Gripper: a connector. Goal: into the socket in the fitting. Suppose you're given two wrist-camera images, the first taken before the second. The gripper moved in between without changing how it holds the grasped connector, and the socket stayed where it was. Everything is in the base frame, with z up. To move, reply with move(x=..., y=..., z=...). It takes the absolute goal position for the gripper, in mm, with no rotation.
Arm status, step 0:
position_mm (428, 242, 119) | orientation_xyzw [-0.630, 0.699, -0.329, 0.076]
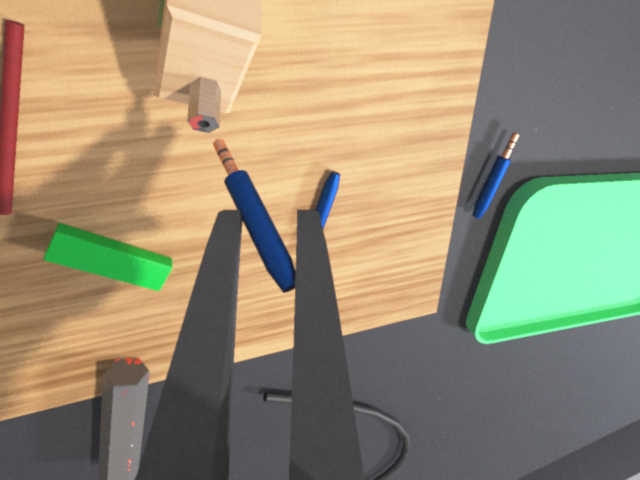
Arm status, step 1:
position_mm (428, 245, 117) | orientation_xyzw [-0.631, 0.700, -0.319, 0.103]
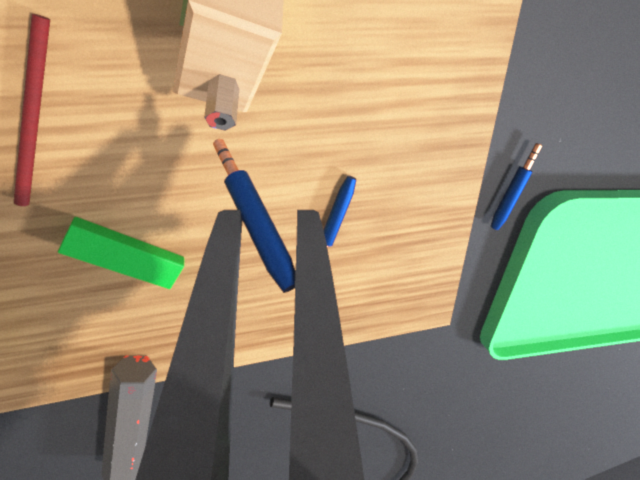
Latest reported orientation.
[-0.631, 0.700, -0.319, 0.103]
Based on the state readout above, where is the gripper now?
(428, 245, 117)
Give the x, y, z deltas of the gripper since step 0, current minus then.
(0, 3, -2)
